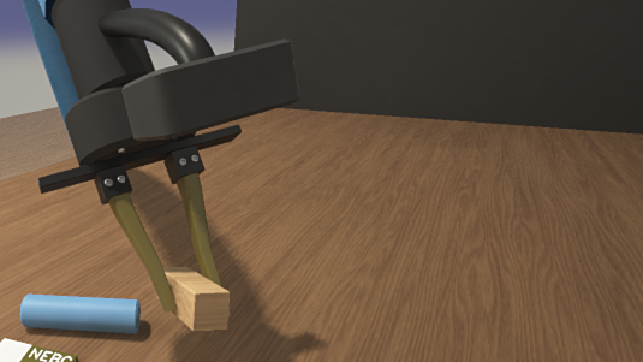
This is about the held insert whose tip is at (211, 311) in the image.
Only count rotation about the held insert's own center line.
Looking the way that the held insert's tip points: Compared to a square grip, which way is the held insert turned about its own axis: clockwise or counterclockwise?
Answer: Counterclockwise
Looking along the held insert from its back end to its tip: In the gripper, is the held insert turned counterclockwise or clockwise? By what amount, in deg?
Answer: Counterclockwise, 17 degrees
